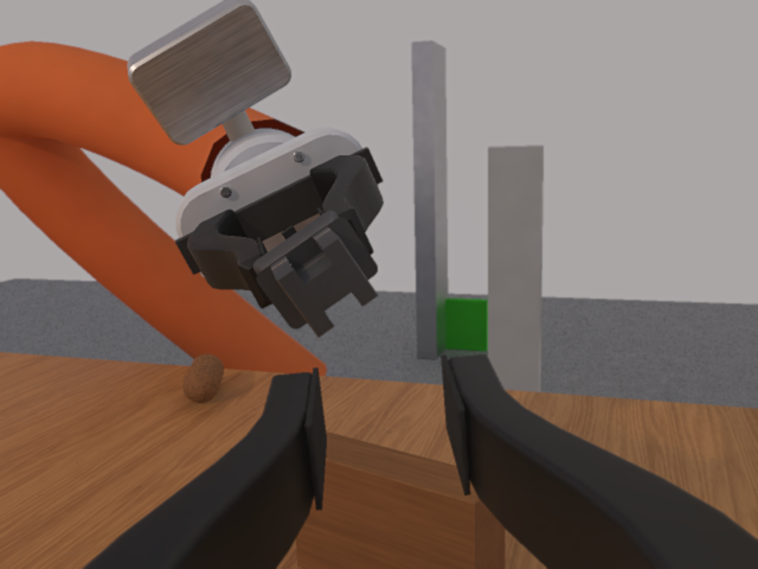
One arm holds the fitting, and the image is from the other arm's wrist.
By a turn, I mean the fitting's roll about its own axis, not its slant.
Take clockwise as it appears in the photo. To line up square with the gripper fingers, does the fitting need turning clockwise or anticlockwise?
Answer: Clockwise
